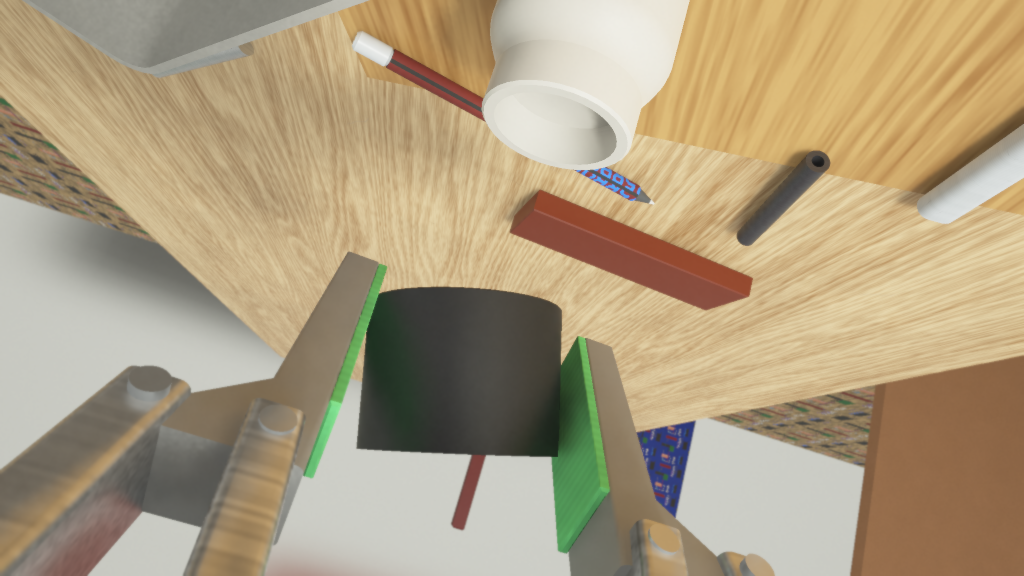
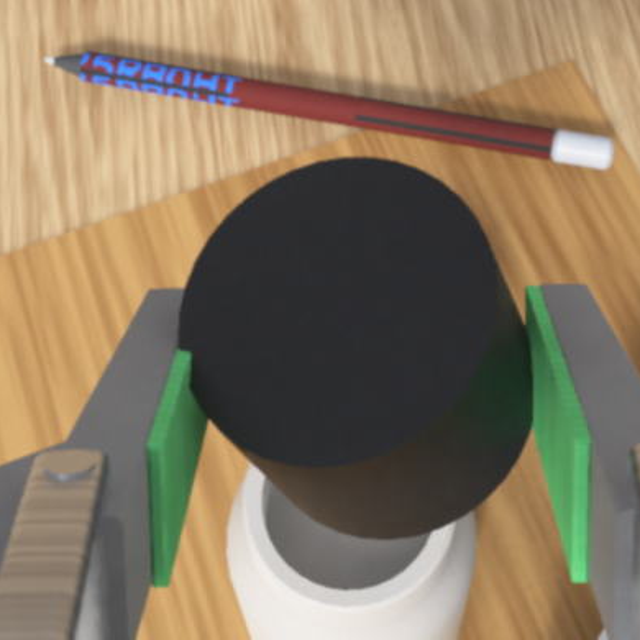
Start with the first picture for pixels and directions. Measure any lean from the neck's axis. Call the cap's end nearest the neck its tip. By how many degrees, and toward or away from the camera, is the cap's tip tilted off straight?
3.4 degrees, toward the camera.
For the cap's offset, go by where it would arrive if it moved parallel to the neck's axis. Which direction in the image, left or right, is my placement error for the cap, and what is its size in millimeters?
Left, 6 mm
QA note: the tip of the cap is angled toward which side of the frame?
Left
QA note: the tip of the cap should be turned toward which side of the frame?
Right
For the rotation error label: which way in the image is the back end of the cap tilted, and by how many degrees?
Right, 14.4°
